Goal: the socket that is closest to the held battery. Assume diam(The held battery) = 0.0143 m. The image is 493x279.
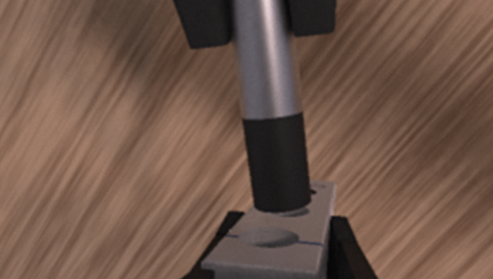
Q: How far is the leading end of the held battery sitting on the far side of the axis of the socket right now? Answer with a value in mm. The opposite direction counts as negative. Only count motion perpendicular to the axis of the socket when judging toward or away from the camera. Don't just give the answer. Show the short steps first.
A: Tip at (282, 203), socket at (269, 236)
Gap along the axis ≈ 9.9 mm
Pushed straight in, it lands at (281, 241)
Its miss has a component of 4.4 px closer to the camera
Scale that way ≈ 1.32 px/mm
Offset = 4.4 / 1.32 = 3.3 mm
Answer: -3.3
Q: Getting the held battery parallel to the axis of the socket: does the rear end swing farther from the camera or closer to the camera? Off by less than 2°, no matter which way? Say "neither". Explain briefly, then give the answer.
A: If it were straight, the held battery would be seen about 75° from end-on
It's seen about 71° from end-on
Its rear end leans 75 - 71 = 4° closer to the camera, so its tip points farther from the camera
Answer: farther
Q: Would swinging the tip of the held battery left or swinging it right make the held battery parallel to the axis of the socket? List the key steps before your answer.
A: Tip at (282, 203)
30 mm back along its center line: (268, 78)
If it were straight, that would be at (288, 77)
The difference has a component of 19.9 px left
At about 4.4 px/mm, that's 19.9 / 4.4 = 4.5 mm
Its rear end leans asin(4.5 / 30) = 9° that way, so its tip points right
Answer: left
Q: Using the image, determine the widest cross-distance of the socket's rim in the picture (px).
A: 61 px
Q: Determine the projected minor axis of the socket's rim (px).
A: 20 px
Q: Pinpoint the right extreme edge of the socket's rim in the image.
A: (299, 238)
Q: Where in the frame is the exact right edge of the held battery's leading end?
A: (311, 200)
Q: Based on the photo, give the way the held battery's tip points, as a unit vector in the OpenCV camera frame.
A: [0.11, 0.95, 0.30]
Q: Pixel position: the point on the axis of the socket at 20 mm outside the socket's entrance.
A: (271, 160)
